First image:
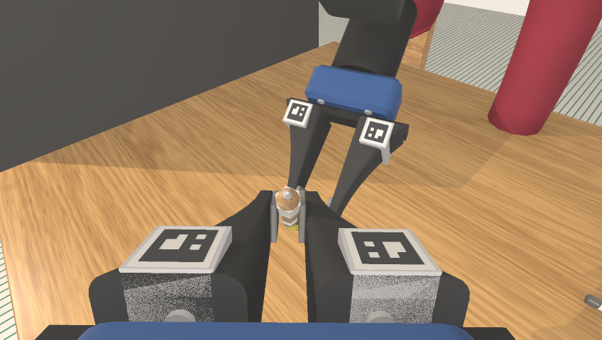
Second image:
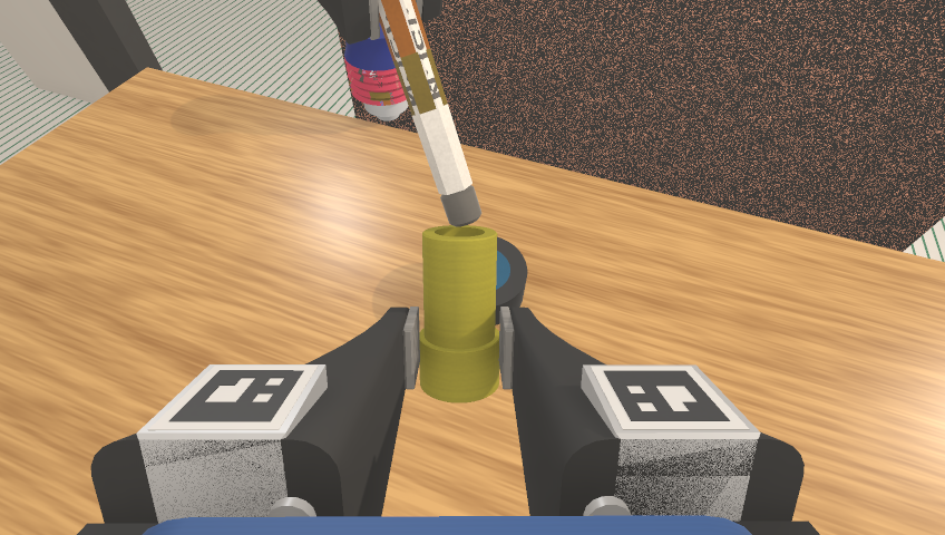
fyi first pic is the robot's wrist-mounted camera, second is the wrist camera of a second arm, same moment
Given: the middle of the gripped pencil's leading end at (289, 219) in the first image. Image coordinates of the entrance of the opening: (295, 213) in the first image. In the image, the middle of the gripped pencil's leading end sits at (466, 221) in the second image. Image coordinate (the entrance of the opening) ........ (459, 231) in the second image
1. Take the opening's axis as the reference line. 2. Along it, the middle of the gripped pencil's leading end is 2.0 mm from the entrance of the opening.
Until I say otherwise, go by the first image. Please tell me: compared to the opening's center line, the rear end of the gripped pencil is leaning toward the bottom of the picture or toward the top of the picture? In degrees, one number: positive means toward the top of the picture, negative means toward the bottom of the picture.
5

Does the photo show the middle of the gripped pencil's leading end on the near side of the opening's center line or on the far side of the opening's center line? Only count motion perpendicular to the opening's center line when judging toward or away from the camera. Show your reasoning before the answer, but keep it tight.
The first image: leading end at (289, 219), opening at (295, 213)
The second image: leading end at (466, 221), opening at (459, 231)
Let g be the gap along the axis, d the offset away from the first image's camera, and s the offset downward in the first image
s ≈ 4.1 mm
In the first image it looks 2.7 mm out along the axis: 0.33 g + 0.94 d - 0.03 s = 2.7
In the second image it looks 2.9 mm out along the axis: 0.98 g + 0.02 d + 0.2 s = 2.9
Solving: g = 2.1 mm, d = 2.3 mm
=> Far side

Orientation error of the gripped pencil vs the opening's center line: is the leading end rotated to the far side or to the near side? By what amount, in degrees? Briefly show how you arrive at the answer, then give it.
Leading end at (289, 219)
50 mm back along its center line: (288, 209)
If it were straight, that would be at (250, 211)
The difference has a component of 33.7 px to the near side
At about 2.1 px/mm, that's 33.7 / 2.1 = 16.0 mm
Its rear end leans asin(16.0 / 50) = 19° that way, so its leading end points to the far side
=> Far side, 19 deg

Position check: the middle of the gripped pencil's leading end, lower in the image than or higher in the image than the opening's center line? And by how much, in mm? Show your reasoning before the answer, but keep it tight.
Leading end at (289, 219), opening at (295, 213)
Gap along the axis ≈ 2.0 mm
Pushed straight in, it lands at (290, 219)
Its miss has a component of 6.9 px toward the bottom of the picture
Scale that way ≈ 1.69 px/mm
Offset = 6.9 / 1.69 = 4.1 mm
=> Lower, 4.1 mm
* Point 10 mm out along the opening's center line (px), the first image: (290, 212)
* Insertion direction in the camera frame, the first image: [0.30, 0.22, 0.93]
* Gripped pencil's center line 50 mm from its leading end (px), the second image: (399, 18)
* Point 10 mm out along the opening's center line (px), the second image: (459, 192)
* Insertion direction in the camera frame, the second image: [-0.01, 0.96, 0.27]
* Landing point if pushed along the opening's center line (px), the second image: (466, 228)

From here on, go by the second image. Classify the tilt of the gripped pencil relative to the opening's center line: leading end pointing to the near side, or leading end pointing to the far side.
Far side
